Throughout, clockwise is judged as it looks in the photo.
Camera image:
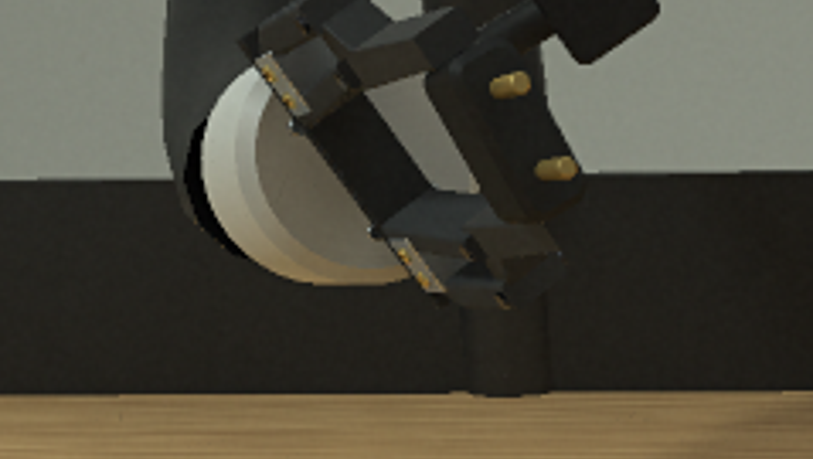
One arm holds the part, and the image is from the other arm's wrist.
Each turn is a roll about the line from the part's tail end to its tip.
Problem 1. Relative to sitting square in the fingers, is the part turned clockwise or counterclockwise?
Clockwise
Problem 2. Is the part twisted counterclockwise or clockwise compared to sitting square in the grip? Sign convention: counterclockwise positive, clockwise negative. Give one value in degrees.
-6
